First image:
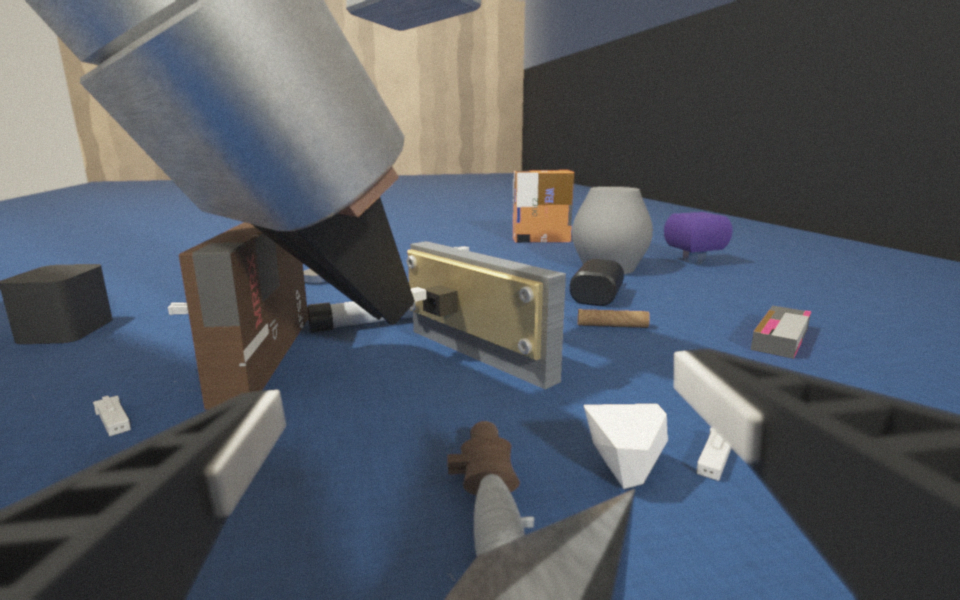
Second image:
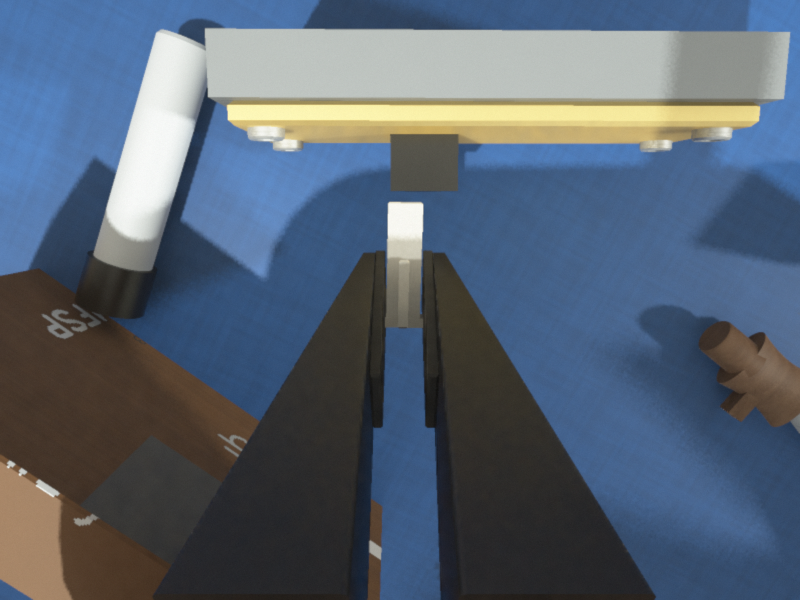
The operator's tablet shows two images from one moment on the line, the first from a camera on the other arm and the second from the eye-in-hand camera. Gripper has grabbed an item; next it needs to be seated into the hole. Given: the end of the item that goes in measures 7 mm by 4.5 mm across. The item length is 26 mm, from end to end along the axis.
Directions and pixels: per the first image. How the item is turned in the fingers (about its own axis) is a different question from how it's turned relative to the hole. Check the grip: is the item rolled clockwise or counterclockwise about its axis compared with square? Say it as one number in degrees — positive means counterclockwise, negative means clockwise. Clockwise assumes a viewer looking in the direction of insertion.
0.0
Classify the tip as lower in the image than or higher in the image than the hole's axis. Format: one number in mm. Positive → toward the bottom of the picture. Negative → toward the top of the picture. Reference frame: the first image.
-5.8
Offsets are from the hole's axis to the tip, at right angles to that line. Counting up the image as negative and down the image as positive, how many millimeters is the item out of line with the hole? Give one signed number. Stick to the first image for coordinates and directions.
-5.8 mm
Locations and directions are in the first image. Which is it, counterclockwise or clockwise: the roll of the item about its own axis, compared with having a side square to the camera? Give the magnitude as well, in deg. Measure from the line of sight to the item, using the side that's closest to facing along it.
Unclear from this view: somewhere between 37.0° clockwise and 8.0° clockwise. A closer look or another angle would help.
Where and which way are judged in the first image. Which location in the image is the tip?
(422, 293)
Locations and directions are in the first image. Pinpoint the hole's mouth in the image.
(430, 303)
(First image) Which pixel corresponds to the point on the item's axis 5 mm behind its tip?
(414, 294)
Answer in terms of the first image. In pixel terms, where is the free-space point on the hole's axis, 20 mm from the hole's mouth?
(397, 311)
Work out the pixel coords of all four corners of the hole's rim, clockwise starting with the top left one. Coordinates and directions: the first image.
(426, 296), (435, 299), (435, 309), (426, 306)
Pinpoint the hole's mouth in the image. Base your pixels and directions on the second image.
(422, 191)
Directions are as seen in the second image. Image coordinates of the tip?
(405, 202)
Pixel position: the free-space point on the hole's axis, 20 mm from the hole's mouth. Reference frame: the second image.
(422, 283)
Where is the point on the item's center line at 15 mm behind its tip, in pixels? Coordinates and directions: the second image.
(403, 274)
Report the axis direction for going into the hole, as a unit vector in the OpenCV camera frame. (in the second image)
[0.00, -0.99, -0.15]
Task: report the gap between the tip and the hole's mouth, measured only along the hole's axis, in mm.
2.3 mm
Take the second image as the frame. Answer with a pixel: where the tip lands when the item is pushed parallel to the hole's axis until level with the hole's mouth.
(405, 191)
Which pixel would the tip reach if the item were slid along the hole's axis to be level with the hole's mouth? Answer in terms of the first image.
(426, 292)
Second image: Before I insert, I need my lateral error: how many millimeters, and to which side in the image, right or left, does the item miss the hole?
3.5 mm, left
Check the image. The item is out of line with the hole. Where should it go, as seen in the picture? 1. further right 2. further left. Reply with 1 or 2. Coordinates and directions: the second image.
1
